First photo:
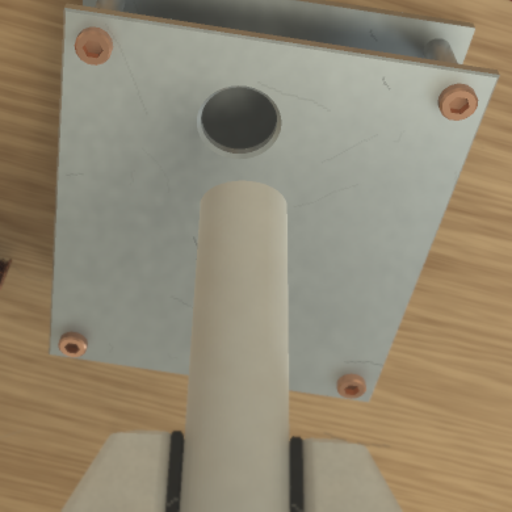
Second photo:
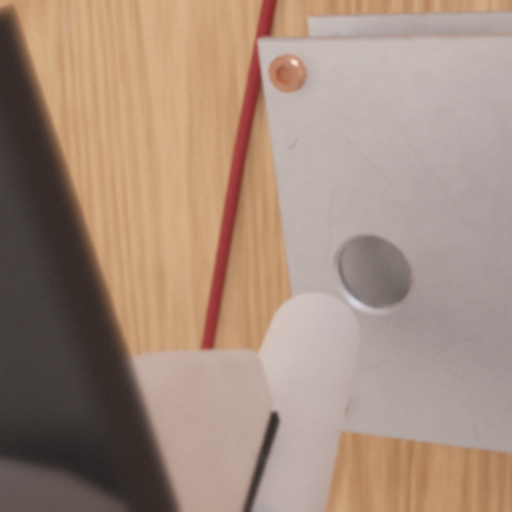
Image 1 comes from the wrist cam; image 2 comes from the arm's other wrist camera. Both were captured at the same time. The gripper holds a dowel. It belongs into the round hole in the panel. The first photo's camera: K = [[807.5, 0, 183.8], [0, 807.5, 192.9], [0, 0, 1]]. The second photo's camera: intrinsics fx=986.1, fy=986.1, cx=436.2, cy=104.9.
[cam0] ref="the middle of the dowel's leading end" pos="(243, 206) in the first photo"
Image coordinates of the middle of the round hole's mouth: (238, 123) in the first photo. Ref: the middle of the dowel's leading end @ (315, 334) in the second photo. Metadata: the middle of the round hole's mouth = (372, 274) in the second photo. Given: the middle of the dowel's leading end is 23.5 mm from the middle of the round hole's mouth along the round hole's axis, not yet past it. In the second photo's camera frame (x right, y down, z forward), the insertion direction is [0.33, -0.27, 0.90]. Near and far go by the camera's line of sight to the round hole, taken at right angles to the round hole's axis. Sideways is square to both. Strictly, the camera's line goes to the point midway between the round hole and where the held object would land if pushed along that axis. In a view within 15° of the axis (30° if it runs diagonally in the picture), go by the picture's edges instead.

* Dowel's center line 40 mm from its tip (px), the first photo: (235, 470)
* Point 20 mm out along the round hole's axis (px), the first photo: (235, 188)
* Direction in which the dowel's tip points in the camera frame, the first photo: [0.07, -0.81, 0.59]
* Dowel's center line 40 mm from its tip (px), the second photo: (265, 498)
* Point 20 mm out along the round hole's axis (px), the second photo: (321, 331)
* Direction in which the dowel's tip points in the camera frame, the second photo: [0.01, -0.22, 0.98]
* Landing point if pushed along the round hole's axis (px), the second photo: (375, 267)
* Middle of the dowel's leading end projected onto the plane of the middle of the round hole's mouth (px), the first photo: (246, 128)
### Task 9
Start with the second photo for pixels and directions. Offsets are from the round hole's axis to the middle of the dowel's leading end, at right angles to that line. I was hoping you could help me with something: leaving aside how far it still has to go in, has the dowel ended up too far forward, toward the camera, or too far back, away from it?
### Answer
forward
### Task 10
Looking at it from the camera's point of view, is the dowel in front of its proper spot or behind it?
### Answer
front
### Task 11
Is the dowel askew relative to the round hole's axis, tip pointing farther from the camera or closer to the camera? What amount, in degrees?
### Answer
Farther, 15°
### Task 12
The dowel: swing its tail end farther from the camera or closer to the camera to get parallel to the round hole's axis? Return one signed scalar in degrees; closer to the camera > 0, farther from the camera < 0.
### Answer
-15
